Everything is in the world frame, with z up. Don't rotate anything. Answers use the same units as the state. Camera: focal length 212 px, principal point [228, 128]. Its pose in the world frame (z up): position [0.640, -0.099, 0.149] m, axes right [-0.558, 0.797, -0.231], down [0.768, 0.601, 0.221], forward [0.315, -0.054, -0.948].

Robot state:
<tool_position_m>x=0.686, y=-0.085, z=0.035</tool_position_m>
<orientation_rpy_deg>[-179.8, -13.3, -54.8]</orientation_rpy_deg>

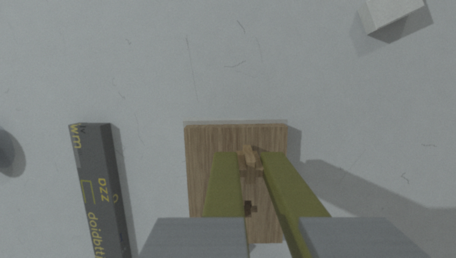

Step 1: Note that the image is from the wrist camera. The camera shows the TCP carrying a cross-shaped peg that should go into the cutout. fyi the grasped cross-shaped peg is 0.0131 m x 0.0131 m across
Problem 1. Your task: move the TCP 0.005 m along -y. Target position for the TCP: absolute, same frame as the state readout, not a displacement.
x=0.686, y=-0.090, z=0.035
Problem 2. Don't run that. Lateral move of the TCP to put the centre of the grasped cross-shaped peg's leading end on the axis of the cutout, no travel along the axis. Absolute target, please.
x=0.719, y=-0.060, z=0.035
